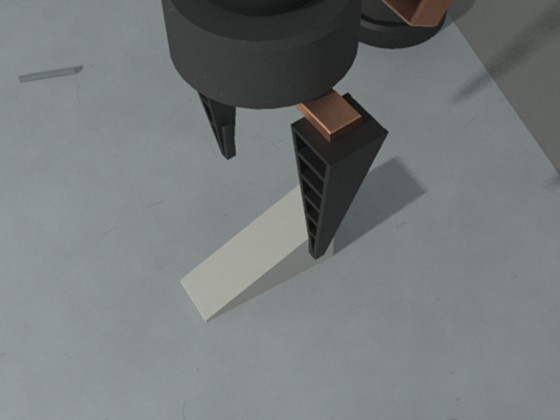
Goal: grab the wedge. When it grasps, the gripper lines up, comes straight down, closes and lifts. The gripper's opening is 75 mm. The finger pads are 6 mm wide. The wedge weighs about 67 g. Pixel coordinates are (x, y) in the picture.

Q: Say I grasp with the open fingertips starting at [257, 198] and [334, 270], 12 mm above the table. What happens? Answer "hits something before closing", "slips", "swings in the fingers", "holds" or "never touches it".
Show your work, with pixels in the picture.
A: Way in: clear.
The fingers overlap it by 28 mm from their tips.
Width at the pads: 34 mm
Once gripped, the pads press on it about 5° from head-on.
Weight: about 67 g
Center of mass: [275, 247], 18 mm horizontally from the middle of where it's gripped
The pads can hold that.
Answer: holds
